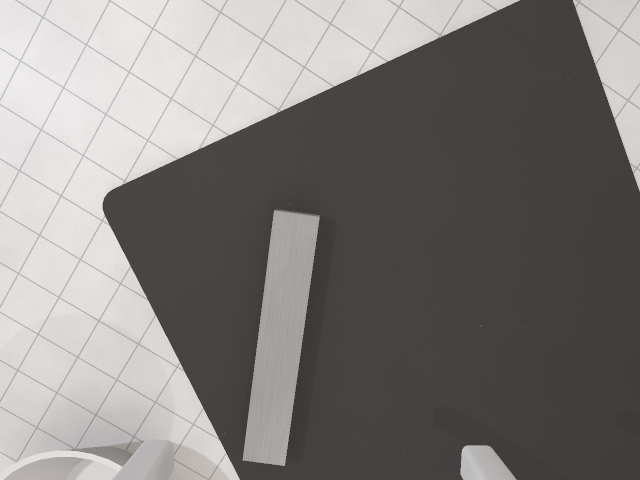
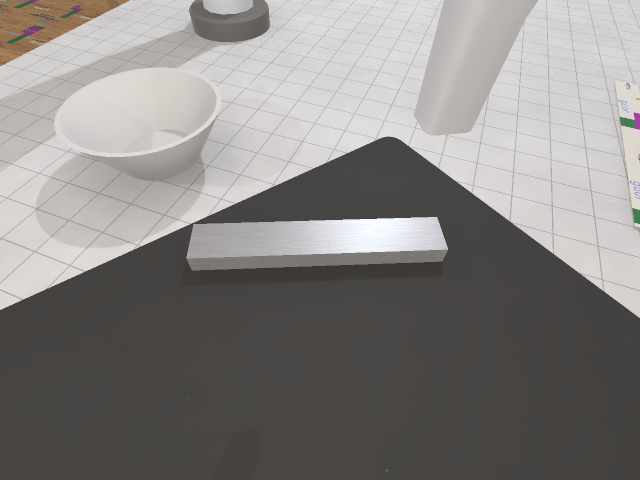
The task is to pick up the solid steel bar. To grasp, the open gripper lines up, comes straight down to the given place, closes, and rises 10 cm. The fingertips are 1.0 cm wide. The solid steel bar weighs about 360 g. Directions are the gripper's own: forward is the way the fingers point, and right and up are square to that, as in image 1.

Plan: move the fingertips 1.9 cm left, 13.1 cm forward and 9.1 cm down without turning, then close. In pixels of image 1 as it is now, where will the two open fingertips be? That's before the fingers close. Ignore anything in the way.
[219, 459] and [354, 462]

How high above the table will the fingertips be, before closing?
0.3 cm

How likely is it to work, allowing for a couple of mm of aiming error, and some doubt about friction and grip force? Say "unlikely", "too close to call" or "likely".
unlikely
